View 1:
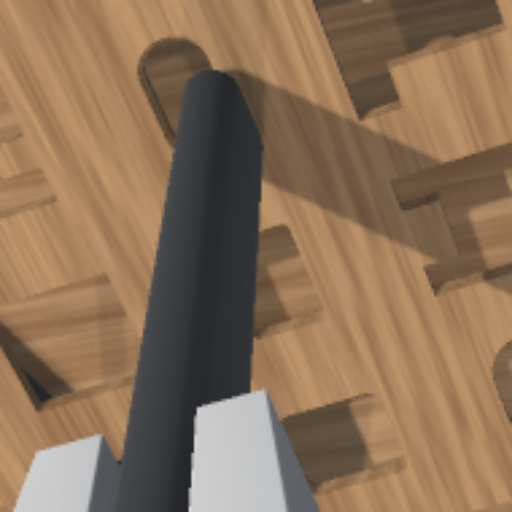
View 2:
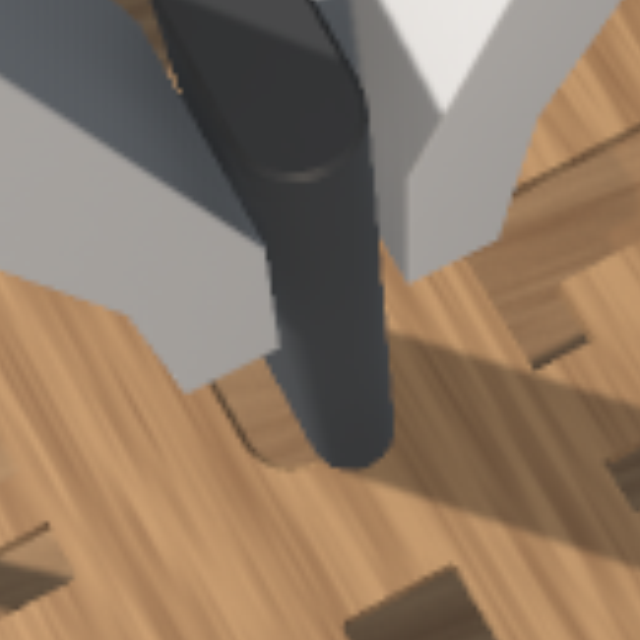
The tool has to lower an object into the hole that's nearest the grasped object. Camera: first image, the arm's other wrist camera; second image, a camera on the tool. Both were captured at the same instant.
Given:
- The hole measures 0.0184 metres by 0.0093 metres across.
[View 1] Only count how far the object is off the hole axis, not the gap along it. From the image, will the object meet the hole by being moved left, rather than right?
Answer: Yes
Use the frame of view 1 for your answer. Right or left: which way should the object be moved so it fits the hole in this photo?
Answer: left
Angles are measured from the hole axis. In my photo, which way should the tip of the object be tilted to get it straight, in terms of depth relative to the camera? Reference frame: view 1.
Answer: Away from the camera
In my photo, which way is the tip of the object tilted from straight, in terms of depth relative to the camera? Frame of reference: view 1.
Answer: Toward the camera
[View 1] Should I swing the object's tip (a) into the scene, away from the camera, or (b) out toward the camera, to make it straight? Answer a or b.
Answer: a
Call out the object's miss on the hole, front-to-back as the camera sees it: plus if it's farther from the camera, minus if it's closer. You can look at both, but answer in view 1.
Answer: +2 mm
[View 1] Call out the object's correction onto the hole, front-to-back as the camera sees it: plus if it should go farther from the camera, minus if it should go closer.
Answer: -2 mm
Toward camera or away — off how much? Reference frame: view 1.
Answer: 2 mm away from the camera.
